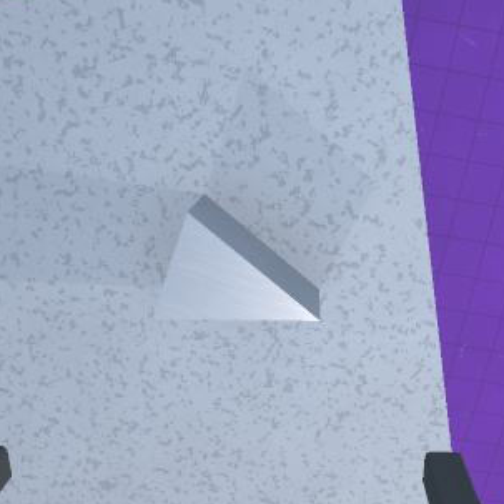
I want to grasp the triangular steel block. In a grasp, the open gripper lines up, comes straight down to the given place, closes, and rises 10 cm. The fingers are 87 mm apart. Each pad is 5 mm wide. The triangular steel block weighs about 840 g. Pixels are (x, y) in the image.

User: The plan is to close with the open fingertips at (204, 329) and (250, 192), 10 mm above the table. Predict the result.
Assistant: It's held firmly, and lifts cleanly.
